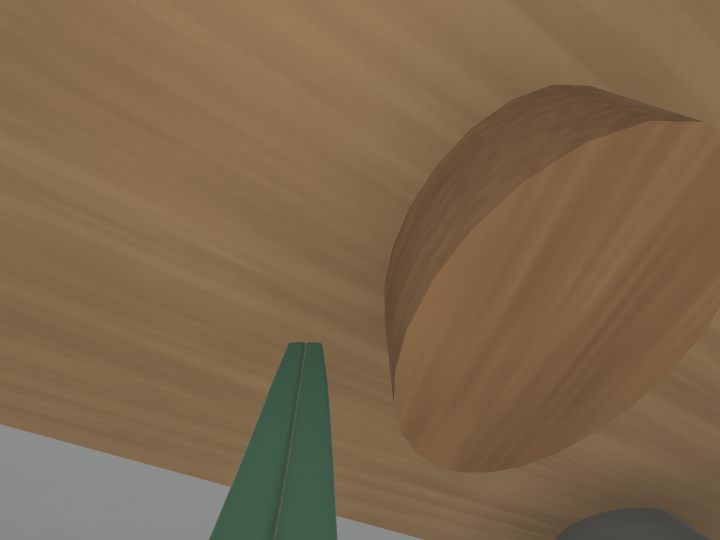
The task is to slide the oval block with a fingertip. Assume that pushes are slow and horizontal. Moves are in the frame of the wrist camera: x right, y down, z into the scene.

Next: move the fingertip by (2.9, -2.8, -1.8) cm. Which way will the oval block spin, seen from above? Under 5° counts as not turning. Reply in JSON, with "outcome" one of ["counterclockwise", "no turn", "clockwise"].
{"outcome": "clockwise"}

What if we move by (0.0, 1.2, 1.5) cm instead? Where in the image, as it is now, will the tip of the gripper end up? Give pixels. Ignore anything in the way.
(314, 385)

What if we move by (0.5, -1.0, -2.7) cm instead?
(311, 329)

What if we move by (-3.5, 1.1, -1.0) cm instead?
(137, 414)
